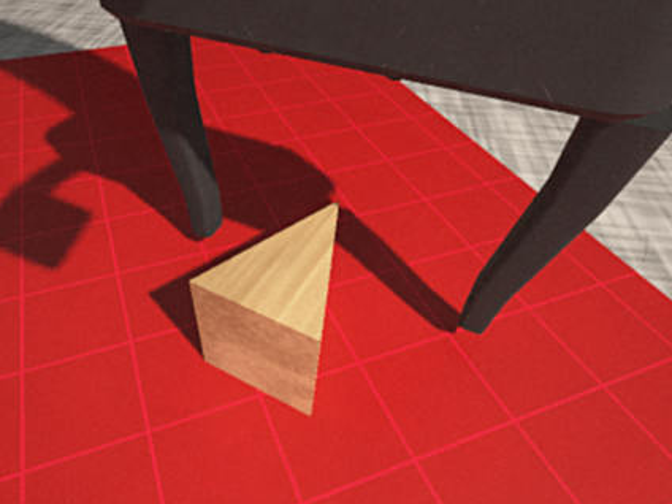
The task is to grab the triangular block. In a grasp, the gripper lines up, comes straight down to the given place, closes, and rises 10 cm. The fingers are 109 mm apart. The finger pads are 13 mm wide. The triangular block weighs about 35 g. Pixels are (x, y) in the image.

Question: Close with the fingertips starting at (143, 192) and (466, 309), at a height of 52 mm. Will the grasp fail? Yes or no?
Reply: Yes
